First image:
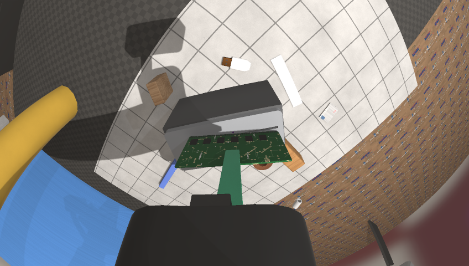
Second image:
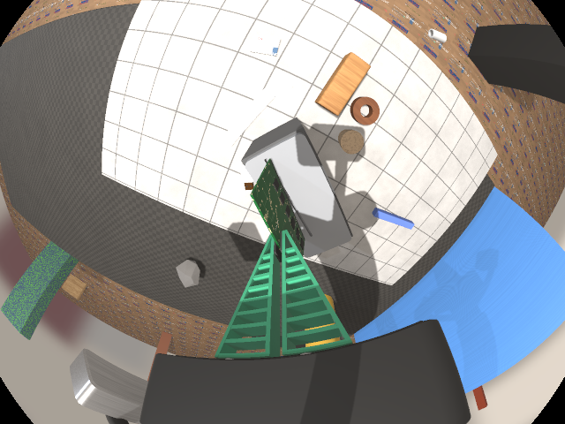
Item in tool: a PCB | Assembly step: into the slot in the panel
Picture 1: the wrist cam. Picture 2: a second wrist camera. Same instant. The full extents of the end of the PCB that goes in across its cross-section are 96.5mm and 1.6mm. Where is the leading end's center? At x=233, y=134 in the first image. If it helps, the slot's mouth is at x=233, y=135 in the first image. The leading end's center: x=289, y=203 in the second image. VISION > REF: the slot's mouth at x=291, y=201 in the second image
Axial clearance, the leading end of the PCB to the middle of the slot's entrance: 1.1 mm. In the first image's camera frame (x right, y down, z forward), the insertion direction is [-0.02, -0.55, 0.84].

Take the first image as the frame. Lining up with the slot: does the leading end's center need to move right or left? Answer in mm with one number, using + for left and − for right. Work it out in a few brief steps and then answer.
Leading end at x=233, y=134, slot at x=233, y=135
Gap along the axis ≈ 1.1 mm
Pushed straight in, it lands at x=233, y=133
Its miss has a component of 0.5 px left
Scale that way ≈ 0.92 px/mm
Offset = 0.5 / 0.92 = 0.5 mm
Answer: -0.5
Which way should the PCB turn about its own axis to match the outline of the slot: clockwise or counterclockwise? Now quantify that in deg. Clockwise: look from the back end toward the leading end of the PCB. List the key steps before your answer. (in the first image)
Across its leading end, its midline runs from x=192, y=136 to x=275, y=131
Matched to the slot, that would run from x=193, y=141 to x=275, y=126
So it's rolled about 8° clockwise
Answer: Counterclockwise, 8°
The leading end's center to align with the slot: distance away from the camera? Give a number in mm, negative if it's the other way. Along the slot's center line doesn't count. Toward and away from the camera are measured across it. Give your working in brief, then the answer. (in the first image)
The first image: leading end at x=233, y=134, slot at x=233, y=135
The second image: leading end at x=289, y=203, slot at x=291, y=201
Let g be the gap along the axis, d the offset away from the first image's camera, and s the offset to the right in the first image
s ≈ -0.5 mm
In the first image it looks -1.2 mm out along the axis: 0.56 g + 0.83 d = -1.2
In the second image it looks -2.0 mm across the axis (right is positive): 0.97 d - 0.22 s = -2.0
Solving: g = 1.1 mm, d = -2.2 mm
Answer: +2.2
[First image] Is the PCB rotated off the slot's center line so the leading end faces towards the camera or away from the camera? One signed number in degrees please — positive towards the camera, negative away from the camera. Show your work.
If it were straight, the PCB would be seen about 34° from end-on
It's seen about 24° from end-on
Its back end leans 34 - 24 = 10° towards the camera, so its leading end points away from the camera
Answer: -10
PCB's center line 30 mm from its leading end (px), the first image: x=232, y=147
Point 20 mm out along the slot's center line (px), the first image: x=234, y=146
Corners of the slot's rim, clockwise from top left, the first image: x=192, y=142, x=276, y=126, x=276, y=128, x=193, y=143
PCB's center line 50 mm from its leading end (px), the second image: x=281, y=240
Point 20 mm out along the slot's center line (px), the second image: x=292, y=213
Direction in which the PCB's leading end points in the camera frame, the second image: [0.15, -0.59, 0.79]
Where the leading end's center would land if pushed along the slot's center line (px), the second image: x=289, y=202
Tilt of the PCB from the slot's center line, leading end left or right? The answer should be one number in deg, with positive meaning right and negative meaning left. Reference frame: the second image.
+9
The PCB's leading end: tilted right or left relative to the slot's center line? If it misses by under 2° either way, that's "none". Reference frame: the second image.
Right
